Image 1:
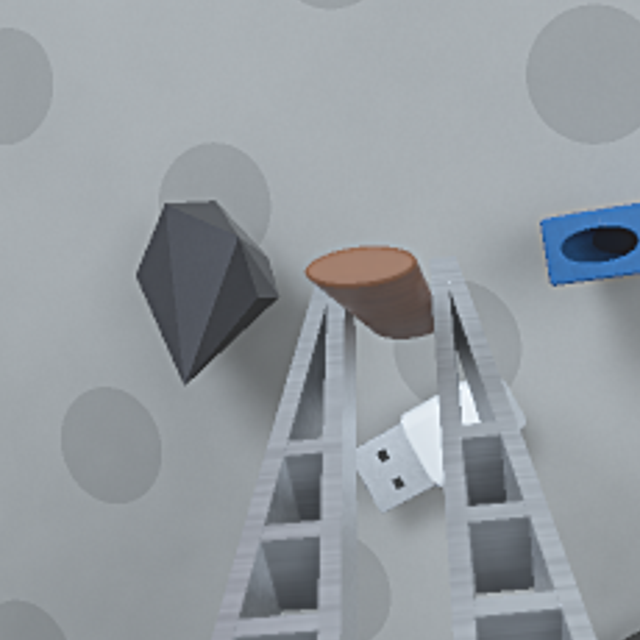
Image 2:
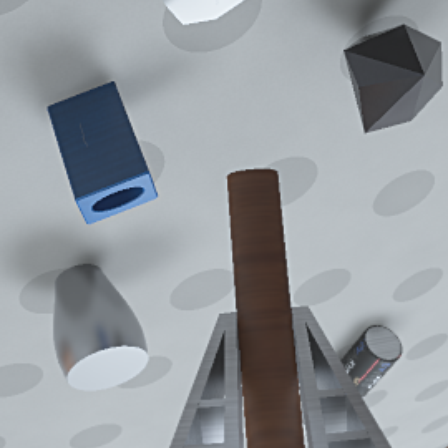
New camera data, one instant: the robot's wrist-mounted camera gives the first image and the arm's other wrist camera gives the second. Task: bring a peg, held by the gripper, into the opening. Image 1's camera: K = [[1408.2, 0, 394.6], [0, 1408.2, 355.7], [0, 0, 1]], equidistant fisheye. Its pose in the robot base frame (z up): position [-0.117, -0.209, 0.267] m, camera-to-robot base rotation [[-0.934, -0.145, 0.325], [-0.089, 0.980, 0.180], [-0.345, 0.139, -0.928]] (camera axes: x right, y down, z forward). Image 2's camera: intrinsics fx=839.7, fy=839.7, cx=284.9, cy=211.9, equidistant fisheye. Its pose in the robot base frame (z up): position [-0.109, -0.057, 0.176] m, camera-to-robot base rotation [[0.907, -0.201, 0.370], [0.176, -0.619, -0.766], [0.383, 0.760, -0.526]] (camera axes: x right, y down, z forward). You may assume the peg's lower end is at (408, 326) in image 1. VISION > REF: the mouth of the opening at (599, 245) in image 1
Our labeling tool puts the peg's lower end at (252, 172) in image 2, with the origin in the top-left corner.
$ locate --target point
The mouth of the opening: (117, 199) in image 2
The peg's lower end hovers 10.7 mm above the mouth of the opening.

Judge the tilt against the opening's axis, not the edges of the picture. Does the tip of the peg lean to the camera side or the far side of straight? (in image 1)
It leans to the far side, by 19°.

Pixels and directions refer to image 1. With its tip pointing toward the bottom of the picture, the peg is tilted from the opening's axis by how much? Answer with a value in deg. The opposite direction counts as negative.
5

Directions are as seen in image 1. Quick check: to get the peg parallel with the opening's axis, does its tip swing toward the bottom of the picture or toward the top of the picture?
up

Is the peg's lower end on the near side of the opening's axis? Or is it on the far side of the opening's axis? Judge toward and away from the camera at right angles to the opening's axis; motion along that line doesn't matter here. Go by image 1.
far side

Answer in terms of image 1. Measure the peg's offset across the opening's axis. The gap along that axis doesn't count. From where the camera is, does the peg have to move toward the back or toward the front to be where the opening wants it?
front

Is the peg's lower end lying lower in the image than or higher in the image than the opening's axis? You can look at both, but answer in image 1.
lower

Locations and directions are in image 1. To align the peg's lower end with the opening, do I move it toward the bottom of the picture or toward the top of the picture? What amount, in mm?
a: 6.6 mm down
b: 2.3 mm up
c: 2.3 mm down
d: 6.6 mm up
b

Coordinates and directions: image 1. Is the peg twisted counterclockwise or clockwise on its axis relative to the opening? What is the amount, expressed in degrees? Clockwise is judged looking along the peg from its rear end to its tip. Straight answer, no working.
2° clockwise
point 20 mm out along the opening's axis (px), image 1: (566, 254)
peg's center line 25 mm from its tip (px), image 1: (397, 311)
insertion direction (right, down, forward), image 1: [0.34, -0.14, 0.93]
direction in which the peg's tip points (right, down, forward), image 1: [0.07, 0.05, 1.00]
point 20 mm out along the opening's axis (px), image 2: (146, 278)
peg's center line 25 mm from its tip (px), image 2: (262, 294)
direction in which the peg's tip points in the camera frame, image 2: [-0.09, -0.90, 0.42]
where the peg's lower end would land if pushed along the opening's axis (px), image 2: (233, 133)
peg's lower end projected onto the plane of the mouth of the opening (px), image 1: (432, 317)
